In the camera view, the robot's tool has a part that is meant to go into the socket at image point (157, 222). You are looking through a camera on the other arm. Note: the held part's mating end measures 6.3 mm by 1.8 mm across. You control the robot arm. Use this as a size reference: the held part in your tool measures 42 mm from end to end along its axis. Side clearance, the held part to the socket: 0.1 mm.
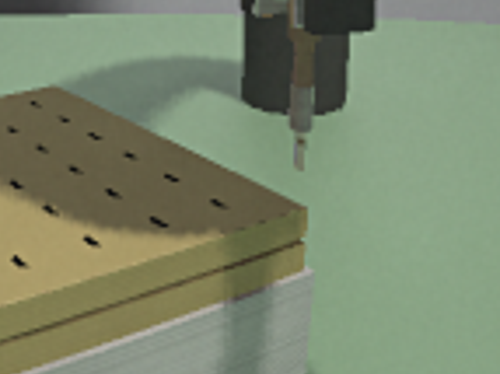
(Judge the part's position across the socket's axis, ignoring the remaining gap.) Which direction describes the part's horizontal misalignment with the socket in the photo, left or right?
Right
